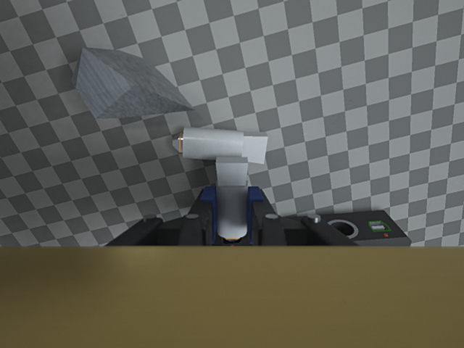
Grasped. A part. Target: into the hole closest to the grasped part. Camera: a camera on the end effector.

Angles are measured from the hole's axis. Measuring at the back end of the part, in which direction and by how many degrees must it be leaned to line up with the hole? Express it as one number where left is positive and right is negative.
+3°
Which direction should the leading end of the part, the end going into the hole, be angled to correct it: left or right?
right
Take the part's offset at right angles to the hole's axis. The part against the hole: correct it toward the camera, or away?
away
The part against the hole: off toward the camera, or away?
toward the camera
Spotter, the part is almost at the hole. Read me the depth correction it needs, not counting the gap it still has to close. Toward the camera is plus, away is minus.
-2 mm
